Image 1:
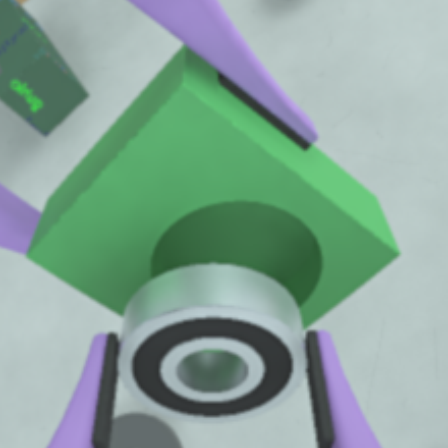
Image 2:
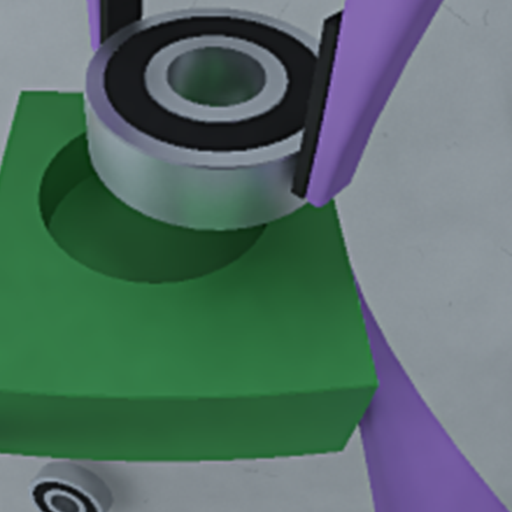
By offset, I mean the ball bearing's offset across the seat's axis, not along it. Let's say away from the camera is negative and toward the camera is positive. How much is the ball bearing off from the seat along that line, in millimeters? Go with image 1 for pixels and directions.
-6.5 mm
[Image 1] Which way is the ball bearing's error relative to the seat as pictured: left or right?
Left
